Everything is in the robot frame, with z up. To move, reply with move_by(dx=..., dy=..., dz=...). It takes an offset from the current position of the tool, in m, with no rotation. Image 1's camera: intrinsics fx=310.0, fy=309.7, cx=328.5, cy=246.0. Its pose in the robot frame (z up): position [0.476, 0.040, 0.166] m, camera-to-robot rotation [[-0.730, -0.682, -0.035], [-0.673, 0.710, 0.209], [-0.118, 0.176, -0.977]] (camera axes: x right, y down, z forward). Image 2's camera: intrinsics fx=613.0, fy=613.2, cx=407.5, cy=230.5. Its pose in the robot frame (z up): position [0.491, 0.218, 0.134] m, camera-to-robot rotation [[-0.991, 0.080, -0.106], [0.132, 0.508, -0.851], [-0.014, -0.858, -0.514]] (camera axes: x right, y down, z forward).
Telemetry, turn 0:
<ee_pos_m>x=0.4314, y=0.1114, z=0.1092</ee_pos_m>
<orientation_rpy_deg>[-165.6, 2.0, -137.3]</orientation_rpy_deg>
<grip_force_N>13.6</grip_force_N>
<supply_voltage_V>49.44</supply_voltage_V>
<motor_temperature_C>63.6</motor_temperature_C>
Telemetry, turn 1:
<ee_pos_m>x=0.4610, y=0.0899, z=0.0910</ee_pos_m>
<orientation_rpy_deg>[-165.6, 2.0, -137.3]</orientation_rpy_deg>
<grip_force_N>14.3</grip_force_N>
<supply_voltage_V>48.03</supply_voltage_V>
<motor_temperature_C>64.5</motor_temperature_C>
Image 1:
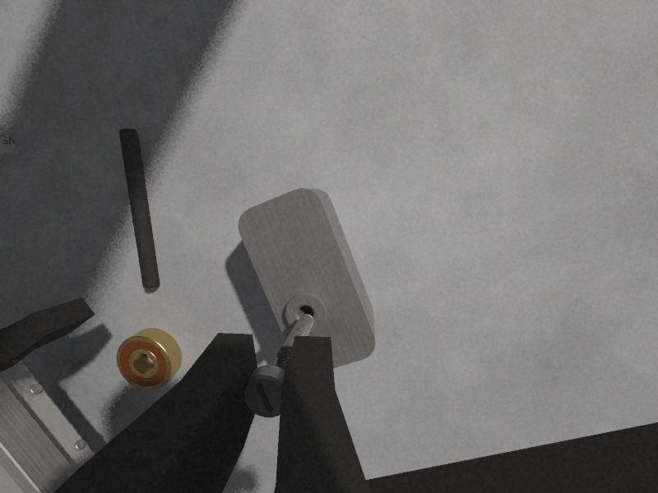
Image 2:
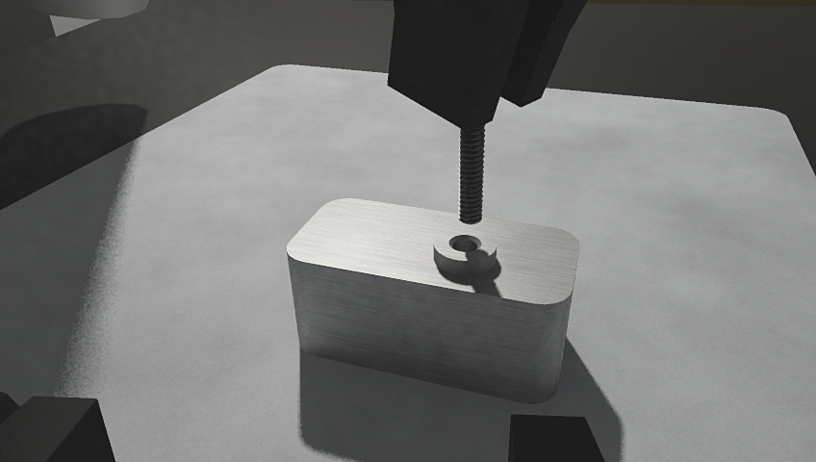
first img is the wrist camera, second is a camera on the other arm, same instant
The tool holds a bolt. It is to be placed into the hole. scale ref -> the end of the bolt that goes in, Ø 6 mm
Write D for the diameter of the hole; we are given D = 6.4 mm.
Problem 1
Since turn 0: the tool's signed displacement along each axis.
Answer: x=0.0296, y=-0.0215, z=-0.0182
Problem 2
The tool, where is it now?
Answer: x=0.4610, y=0.0899, z=0.0910
